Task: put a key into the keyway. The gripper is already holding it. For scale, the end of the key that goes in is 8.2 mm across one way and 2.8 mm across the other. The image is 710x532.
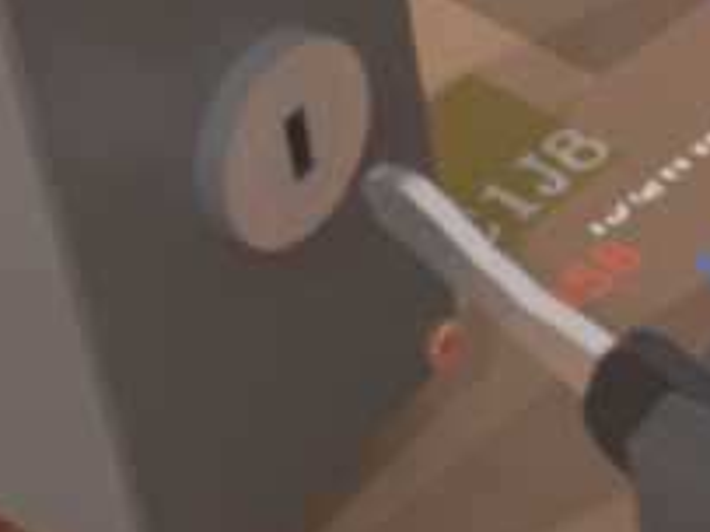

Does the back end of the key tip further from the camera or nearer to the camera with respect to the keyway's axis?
Further

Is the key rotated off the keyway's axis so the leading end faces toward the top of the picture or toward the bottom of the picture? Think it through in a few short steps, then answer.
Leading end at (372, 175)
30 mm back along its center line: (586, 356)
If it were straight, that would be at (607, 271)
The difference has a component of 88.0 px toward the bottom of the picture
At about 10.0 px/mm, that's 88.0 / 10.0 = 8.8 mm
Its back end leans asin(8.8 / 30) = 17° that way, so its leading end points toward the top of the picture
Answer: Up
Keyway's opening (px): (299, 144)
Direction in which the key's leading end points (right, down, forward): [-0.72, -0.60, 0.34]
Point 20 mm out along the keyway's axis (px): (447, 204)
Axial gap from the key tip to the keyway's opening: 10.2 mm
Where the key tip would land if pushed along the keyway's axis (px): (297, 145)
